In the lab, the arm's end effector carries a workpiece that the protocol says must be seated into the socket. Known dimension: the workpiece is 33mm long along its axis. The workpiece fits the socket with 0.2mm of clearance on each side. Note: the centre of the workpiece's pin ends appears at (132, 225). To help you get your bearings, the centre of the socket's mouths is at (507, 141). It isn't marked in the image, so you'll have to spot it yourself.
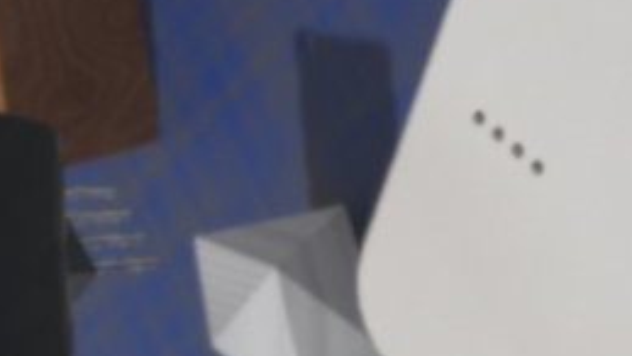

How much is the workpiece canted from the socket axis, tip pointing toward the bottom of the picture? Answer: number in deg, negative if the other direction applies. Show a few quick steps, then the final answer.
Tip at (132, 225)
10 mm back along its center line: (35, 232)
If it were straight, that would be at (29, 256)
The difference has a component of 21.0 px toward the top of the picture
At about 12.71 px/mm, that's 21.0 / 12.71 = 1.7 mm
Its tail end leans asin(1.7 / 10) = 10° that way, so its tip points toward the bottom of the picture
Answer: 10
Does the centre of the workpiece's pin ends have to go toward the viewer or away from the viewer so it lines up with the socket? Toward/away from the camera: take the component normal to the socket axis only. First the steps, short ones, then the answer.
Tip at (132, 225), socket at (507, 141)
Gap along the axis ≈ 36.4 mm
Pushed straight in, it lands at (453, 126)
Its miss has a component of 46.5 px away from the viewer
Scale that way ≈ 7.8 px/mm
Offset = 46.5 / 7.8 = 6.0 mm
Answer: Toward
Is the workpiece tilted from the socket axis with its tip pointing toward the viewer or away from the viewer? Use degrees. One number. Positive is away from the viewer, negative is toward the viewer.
10
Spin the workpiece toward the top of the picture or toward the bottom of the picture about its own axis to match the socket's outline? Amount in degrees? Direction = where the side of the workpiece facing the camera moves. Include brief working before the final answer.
Across its tip, its midline runs from (109, 186) to (156, 265)
Matched to the socket, that would run from (105, 194) to (161, 257)
So it's rolled about 12° toward the bottom of the picture
Answer: Up, 12°
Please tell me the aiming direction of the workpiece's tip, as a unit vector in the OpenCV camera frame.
[0.79, -0.05, 0.62]
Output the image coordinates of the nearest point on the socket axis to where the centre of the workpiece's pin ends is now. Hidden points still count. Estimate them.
(180, 245)
